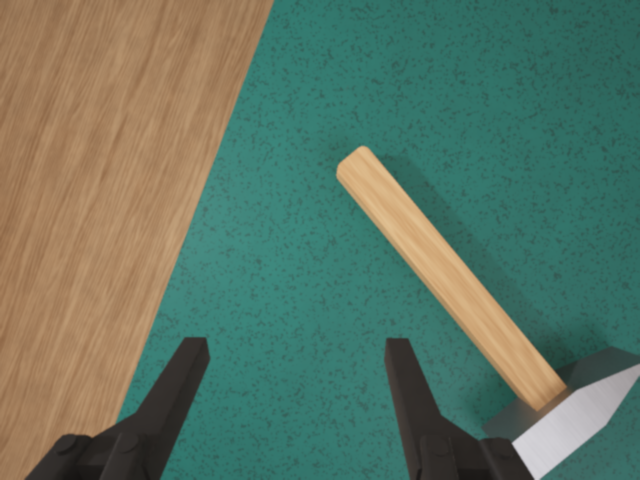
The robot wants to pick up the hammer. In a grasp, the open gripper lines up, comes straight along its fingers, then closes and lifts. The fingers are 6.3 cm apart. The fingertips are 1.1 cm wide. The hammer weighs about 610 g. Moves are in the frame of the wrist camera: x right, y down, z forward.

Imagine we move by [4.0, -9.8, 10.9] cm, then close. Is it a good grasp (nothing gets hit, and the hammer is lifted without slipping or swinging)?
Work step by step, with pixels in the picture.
Open fingertips: [320, 154] and [413, 154]
Their height above the table: 1.6 cm
Way in: clear.
The fingers overlap it by 0.9 cm from their tips.
They meet a corner or a slope.
That's too steep for friction to hold.
Answer: No.

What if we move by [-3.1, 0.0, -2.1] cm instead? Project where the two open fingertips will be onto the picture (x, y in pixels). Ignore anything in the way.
[80, 372] and [293, 373]

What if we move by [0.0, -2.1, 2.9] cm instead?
[230, 279] and [372, 279]

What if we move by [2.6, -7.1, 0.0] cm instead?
[282, 151] and [459, 150]

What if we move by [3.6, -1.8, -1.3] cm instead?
[306, 305] and [506, 306]

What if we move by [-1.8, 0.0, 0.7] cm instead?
[167, 342] and [333, 343]

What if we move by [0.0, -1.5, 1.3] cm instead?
[219, 299] and [378, 299]

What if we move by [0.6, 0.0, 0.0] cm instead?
[224, 348] and [400, 349]
